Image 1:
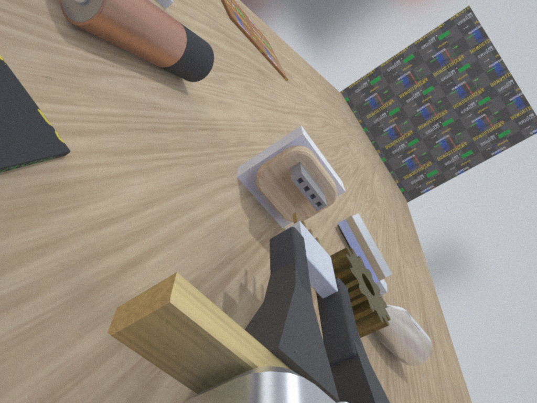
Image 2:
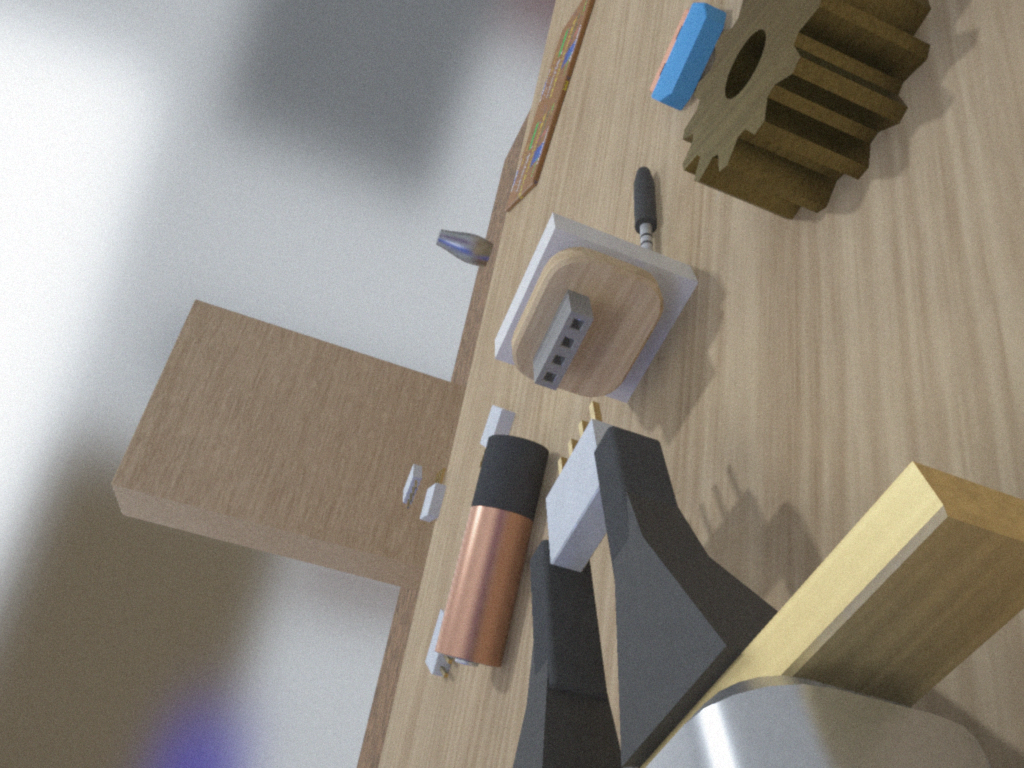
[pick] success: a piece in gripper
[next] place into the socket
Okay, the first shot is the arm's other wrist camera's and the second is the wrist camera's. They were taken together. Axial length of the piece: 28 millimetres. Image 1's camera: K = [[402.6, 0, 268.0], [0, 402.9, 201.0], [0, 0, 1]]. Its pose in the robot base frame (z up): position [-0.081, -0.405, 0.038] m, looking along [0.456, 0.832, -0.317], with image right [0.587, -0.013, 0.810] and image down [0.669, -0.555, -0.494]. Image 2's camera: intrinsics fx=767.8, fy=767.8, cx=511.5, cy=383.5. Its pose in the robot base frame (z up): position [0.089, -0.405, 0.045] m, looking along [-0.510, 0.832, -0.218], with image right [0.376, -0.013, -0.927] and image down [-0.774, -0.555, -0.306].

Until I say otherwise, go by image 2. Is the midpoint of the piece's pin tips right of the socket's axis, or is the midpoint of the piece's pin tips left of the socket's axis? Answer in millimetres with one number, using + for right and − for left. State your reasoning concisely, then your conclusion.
Tip at (577, 433), socket at (563, 352)
Gap along the axis ≈ 25.7 mm
Pushed straight in, it lands at (568, 365)
Its miss has a component of 3.4 px right
Scale that way ≈ 4.35 px/mm
Offset = 3.4 / 4.35 = 0.8 mm
=> +0.8
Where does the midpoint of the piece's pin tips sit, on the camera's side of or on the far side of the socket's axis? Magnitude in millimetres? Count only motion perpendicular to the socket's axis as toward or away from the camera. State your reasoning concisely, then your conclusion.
Image 2: tip at (577, 433), socket at (563, 352)
Image 1: tip at (306, 226), socket at (309, 193)
Let g be the gap along the axis, d the offset away from image 2's camera, and s the offset to the right in image 2
s ≈ 0.8 mm
In image 2 it looks 16.7 mm out along the axis: 0.52 g + 0.85 d = 16.7
In image 1 it looks 12.7 mm out along the axis: 0.55 g - 0.48 d + 0.69 s = 12.7
Solving: g = 25.6 mm, d = 4.0 mm
=> Far side, 4.0 mm
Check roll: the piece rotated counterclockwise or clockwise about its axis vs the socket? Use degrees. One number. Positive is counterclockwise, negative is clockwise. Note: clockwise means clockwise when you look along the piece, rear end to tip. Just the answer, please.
0
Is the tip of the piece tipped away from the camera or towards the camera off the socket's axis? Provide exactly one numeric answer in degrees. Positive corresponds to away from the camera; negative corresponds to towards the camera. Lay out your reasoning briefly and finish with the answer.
Tip at (577, 433)
20 mm back along its center line: (587, 499)
If it were straight, that would be at (587, 499)
The difference has a component of 0.0 px towards the camera
At about 4.08 px/mm, that's 0.0 / 4.08 = 0.0 mm
Its rear end leans asin(0.0 / 20) = 0° that way
=> 0
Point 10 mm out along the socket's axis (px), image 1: (311, 205)
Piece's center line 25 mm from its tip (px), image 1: (312, 271)
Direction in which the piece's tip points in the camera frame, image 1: [-0.01, -0.55, 0.83]
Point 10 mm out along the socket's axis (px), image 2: (566, 376)
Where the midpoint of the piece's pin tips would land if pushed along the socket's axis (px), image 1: (300, 191)
